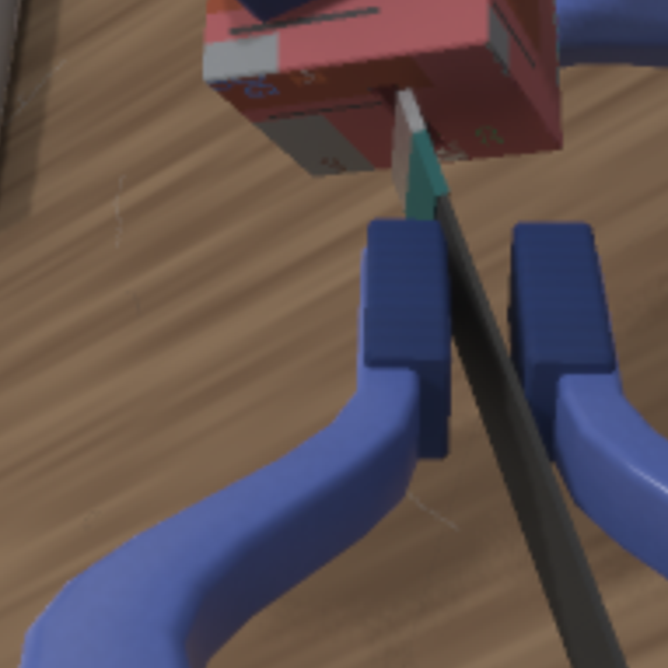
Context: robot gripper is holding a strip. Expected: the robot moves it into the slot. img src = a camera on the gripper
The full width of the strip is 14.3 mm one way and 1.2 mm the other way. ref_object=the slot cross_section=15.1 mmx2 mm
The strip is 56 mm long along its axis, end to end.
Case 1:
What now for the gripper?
Tilt the strip's back end 18.2 degrees left and 7.5 degrees to the far side, pivoting on its tip. Turn it 22.6 degrees counterclockwise, as seen from its back end. Shift the strip 1.0 mm right and 3.2 mm to the far side. Then push it straight in.
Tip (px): [400, 133]
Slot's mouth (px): [411, 119]
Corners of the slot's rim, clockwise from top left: [371, 88], [393, 86], [447, 147], [426, 149]
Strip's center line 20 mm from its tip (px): [478, 344]
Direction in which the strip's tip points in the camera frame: [-0.26, -0.80, 0.54]
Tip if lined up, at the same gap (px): [411, 147]
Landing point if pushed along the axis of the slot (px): [400, 105]
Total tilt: 19.7 degrees
